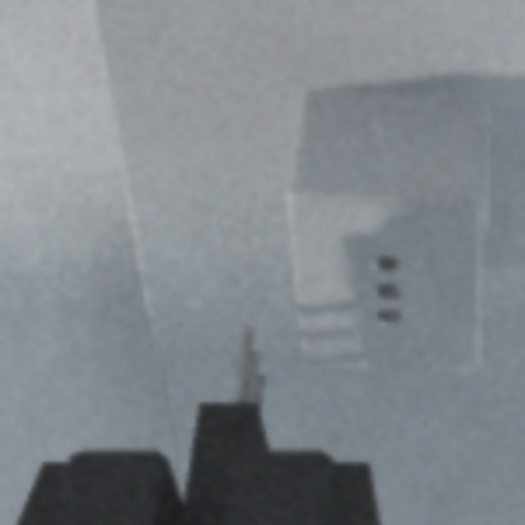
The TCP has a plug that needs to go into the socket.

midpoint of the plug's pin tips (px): [252, 353]
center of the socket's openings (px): [388, 291]
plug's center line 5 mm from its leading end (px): [243, 417]
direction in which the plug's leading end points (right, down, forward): [0.00, -0.80, 0.60]
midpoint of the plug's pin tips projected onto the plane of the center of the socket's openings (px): [254, 340]
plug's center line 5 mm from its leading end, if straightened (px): [243, 417]
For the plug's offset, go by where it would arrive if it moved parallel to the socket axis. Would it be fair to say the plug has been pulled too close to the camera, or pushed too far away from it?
pushed
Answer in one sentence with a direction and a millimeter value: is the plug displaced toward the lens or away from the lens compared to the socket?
It is displaced 6.5 mm away from the lens.
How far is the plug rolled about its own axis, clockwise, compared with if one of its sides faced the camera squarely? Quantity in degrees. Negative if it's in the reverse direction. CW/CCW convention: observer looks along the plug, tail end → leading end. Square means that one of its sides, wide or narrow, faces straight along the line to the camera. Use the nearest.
-13.3
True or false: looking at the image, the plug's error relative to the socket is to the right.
False
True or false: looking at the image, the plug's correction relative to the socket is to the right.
True
